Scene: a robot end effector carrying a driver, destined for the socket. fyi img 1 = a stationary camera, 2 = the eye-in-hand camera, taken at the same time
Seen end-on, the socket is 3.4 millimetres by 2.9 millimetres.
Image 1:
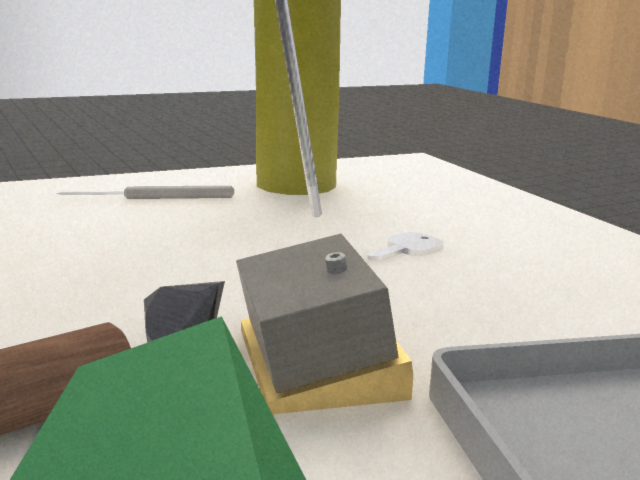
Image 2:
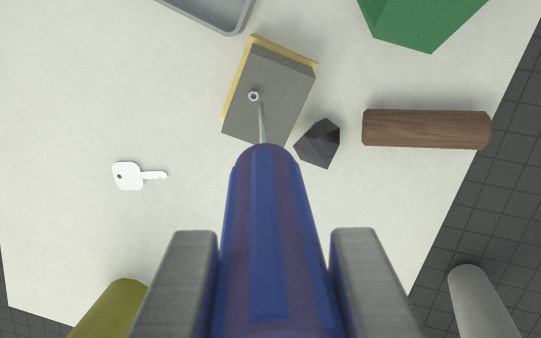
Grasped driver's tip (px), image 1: [317, 215]
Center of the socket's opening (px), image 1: [334, 255]
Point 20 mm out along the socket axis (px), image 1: [323, 194]
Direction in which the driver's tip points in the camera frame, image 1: [0.15, 0.88, 0.45]
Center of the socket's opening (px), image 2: [253, 96]
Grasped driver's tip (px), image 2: [261, 103]
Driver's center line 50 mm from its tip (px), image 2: [263, 135]
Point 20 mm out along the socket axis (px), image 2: [252, 109]
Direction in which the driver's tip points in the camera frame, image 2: [-0.04, -0.40, 0.92]
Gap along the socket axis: 15.1 mm
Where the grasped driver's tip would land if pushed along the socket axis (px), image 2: [261, 94]
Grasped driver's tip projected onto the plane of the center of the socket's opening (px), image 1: [325, 261]
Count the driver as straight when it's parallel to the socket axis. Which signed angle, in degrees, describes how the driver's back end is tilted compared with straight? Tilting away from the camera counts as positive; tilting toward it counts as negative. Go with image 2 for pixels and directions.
-5°
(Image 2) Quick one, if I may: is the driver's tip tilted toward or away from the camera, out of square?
Away
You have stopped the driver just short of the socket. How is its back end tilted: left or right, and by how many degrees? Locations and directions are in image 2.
Right, 2°
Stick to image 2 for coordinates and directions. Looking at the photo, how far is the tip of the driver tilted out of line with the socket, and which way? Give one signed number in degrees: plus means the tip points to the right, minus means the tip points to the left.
-2°
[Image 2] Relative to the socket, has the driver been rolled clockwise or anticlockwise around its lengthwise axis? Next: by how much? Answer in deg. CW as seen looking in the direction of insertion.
Unclear from this view: probably between 7 deg anticlockwise and 48 deg anticlockwise. A closer look or another angle would help.
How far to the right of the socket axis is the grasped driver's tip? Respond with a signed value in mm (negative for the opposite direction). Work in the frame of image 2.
4.2
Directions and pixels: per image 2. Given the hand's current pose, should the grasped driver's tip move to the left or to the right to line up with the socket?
Left
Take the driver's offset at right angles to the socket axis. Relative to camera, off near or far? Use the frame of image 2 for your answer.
Near
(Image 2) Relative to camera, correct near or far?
Far
